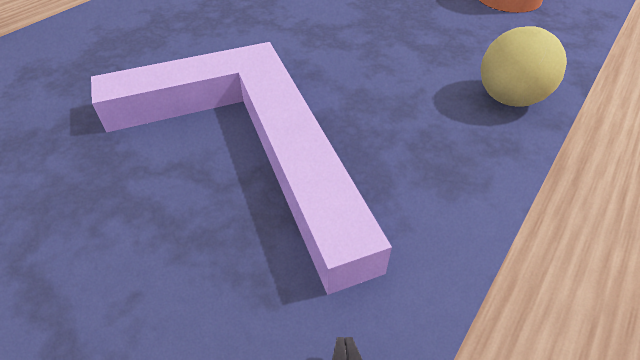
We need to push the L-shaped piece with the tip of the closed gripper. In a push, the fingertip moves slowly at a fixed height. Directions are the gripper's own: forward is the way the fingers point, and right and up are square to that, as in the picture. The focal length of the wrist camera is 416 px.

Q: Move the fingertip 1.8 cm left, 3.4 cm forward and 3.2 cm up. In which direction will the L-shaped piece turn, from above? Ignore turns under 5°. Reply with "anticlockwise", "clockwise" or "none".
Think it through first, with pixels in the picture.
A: The push goes from (344, 349) to (298, 234).
In the picture, it goes mostly up.
The center of mass is at (248, 122).
The push's line passes through the center of mass.
Pushing up, through the center of mass, slides it with almost no turn.
Answer: none

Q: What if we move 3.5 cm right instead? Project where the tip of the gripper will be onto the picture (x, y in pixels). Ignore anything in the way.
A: (447, 350)
